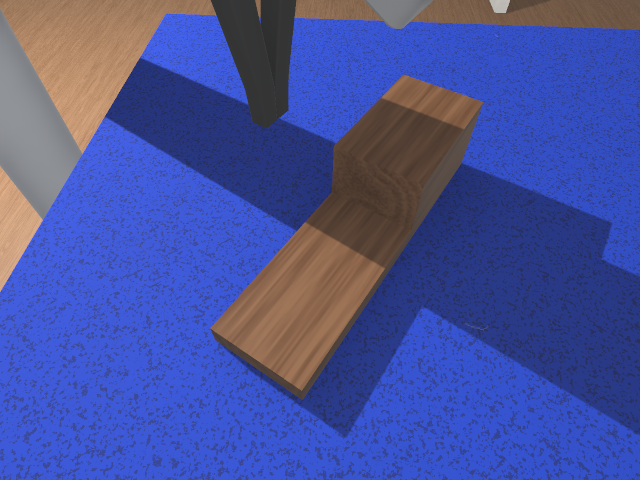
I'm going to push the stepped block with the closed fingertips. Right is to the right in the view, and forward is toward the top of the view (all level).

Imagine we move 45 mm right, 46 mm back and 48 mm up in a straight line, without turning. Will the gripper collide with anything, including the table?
No
